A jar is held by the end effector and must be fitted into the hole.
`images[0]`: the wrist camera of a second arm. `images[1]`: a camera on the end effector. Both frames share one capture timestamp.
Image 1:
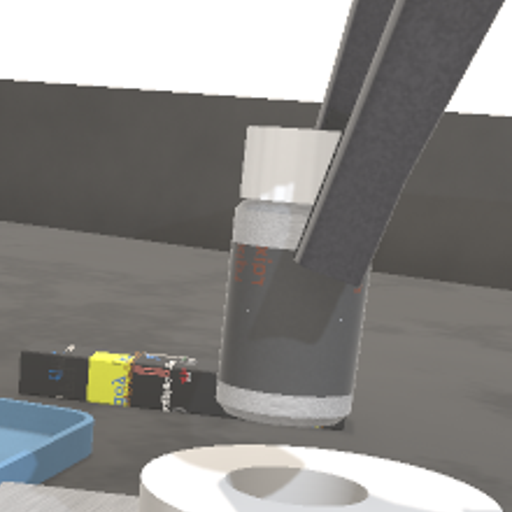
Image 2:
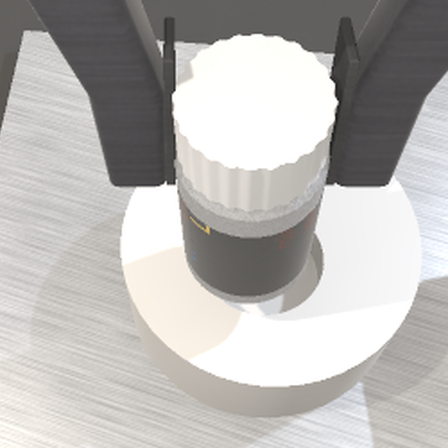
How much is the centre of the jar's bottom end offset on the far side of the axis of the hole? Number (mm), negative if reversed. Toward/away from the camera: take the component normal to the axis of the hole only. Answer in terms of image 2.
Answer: -5
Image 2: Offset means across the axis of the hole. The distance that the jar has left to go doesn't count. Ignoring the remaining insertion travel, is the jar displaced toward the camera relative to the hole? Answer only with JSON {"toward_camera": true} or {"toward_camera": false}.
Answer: {"toward_camera": true}
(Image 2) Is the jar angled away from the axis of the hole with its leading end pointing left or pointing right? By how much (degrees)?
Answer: 1.7 degrees right
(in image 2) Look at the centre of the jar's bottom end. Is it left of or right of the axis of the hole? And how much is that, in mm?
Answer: 4 mm left
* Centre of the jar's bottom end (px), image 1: (281, 414)
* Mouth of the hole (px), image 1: (296, 485)
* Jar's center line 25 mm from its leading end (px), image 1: (297, 280)
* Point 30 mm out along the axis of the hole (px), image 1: (317, 327)
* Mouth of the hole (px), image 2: (262, 258)
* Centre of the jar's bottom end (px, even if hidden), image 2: (246, 250)
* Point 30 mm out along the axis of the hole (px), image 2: (274, 190)
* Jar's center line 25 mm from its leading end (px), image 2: (249, 188)
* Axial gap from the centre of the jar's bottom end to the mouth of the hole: 12 mm
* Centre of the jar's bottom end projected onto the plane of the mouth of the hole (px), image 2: (243, 274)
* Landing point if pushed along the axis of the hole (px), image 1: (273, 477)
